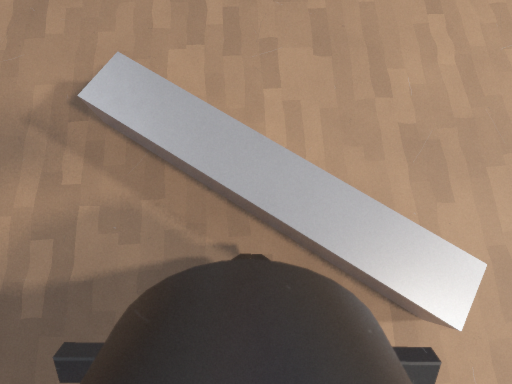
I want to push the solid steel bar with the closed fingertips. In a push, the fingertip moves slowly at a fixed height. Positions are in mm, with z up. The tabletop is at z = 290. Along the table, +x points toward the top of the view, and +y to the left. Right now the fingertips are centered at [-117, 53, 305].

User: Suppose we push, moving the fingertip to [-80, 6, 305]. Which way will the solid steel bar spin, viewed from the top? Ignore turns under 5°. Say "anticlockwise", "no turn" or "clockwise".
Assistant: anticlockwise

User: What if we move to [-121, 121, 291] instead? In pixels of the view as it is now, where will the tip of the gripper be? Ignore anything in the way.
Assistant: [120, 266]

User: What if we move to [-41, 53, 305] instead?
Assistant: [251, 115]
